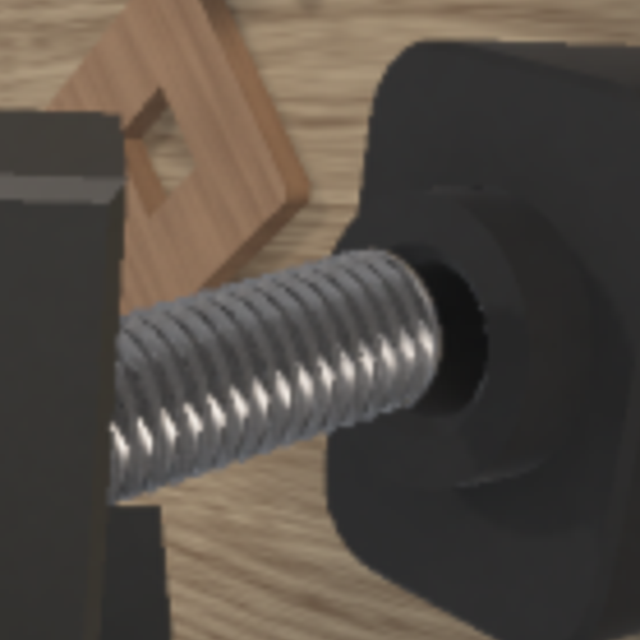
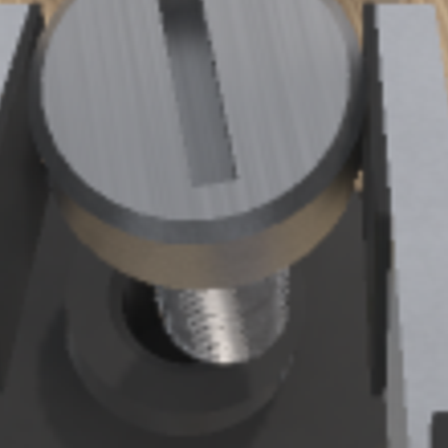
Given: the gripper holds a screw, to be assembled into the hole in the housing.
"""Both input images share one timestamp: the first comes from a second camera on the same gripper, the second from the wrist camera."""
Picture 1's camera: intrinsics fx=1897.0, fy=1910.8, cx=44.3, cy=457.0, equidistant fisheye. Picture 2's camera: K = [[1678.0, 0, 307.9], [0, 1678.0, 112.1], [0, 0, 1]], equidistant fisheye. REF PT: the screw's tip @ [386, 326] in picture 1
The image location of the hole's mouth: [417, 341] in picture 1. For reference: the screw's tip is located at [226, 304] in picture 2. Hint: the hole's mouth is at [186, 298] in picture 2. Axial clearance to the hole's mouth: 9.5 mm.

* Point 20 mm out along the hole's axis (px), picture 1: [270, 359]
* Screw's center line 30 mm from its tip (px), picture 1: [140, 401]
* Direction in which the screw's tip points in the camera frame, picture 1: [0.83, -0.26, 0.50]
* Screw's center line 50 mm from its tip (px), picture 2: [202, 132]
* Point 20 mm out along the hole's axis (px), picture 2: [198, 238]
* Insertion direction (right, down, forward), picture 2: [-0.14, 0.45, 0.88]
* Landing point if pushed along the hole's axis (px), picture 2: [219, 330]
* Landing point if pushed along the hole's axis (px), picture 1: [454, 318]

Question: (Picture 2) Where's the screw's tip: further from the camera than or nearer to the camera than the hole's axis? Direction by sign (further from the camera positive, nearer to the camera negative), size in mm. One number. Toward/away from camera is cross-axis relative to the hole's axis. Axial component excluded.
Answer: -3

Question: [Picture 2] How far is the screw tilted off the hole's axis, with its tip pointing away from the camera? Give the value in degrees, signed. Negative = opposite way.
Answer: 3

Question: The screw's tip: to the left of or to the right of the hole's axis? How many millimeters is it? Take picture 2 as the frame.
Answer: Right, 5 mm

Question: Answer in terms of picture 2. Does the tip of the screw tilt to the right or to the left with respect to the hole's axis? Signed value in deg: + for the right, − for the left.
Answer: 7
